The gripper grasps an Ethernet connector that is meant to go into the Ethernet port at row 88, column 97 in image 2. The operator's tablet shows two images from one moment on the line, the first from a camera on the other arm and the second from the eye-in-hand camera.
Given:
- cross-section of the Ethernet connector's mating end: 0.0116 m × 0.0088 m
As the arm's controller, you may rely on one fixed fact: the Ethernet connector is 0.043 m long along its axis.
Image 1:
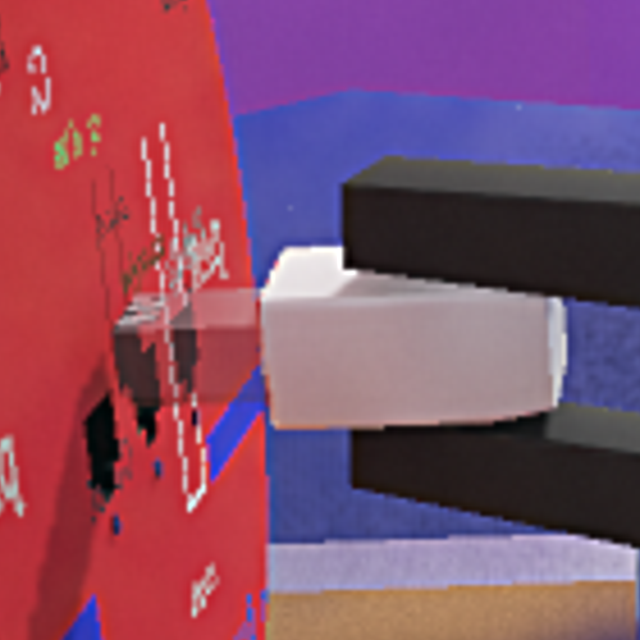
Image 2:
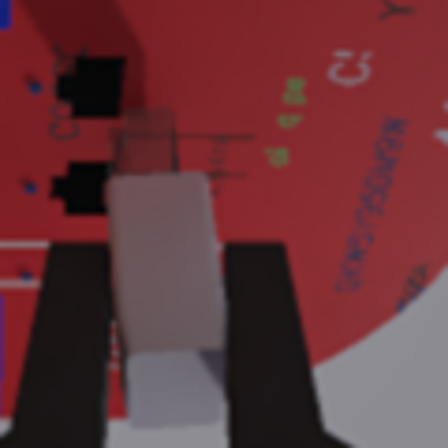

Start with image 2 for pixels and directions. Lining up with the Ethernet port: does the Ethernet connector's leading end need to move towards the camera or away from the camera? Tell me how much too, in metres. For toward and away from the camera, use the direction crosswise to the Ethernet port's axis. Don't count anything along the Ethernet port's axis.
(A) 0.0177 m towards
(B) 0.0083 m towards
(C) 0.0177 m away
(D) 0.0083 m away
B
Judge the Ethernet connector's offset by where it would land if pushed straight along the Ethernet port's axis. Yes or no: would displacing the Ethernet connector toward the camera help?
Yes
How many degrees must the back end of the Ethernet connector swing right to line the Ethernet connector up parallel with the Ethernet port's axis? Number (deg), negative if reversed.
-0.9
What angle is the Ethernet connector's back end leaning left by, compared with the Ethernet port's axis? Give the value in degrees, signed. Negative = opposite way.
-0.9
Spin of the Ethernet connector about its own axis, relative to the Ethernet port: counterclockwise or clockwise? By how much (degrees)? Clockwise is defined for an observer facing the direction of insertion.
counterclockwise, 5.6 degrees
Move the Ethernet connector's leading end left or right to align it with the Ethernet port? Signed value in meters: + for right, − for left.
-0.0064
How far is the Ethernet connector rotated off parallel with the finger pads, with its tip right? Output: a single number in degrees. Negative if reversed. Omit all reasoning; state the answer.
-5.0
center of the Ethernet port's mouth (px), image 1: [102, 439]
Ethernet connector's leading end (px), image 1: [127, 345]
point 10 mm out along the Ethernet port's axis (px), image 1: [203, 437]
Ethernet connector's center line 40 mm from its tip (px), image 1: [529, 328]
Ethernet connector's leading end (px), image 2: [148, 136]
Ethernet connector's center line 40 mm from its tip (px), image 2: [174, 372]
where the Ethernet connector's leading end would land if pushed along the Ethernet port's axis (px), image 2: [147, 127]
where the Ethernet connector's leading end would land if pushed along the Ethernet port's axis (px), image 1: [109, 345]
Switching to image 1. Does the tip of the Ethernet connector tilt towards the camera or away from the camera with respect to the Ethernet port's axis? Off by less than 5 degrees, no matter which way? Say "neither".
neither
